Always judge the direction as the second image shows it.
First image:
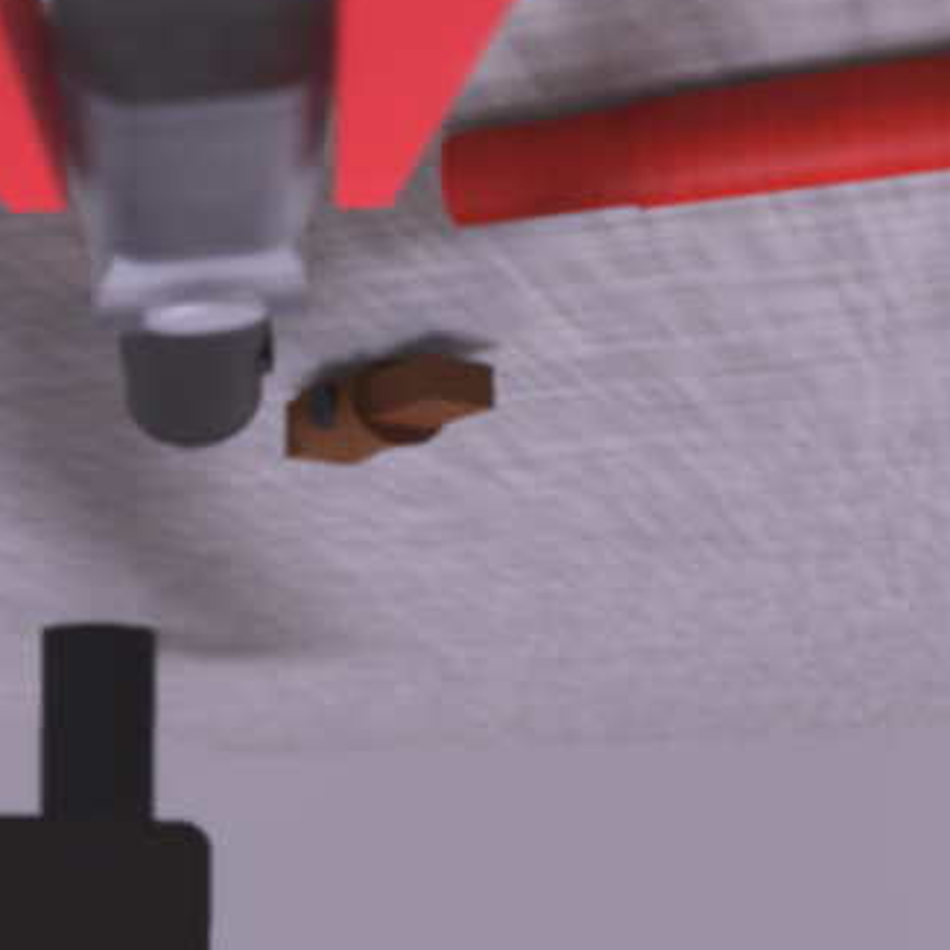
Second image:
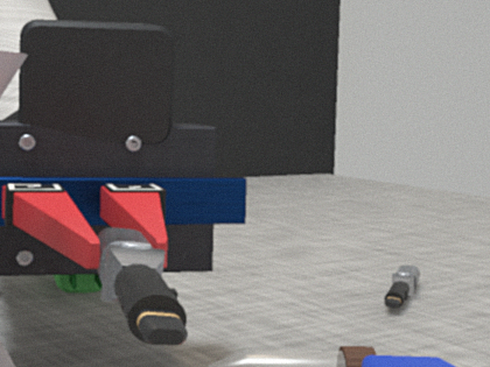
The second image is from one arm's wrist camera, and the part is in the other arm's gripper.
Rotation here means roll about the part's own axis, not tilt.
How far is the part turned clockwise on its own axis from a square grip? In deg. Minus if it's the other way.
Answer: 6
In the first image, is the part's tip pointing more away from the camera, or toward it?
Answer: away
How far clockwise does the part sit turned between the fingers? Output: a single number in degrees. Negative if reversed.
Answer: 6
